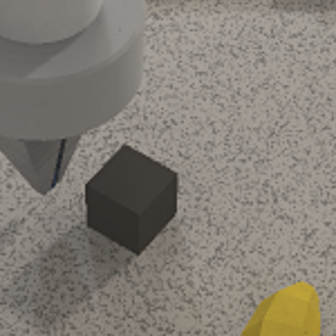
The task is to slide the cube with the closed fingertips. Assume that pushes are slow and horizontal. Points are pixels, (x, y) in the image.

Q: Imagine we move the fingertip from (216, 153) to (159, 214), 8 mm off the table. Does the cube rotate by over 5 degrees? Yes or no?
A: Yes
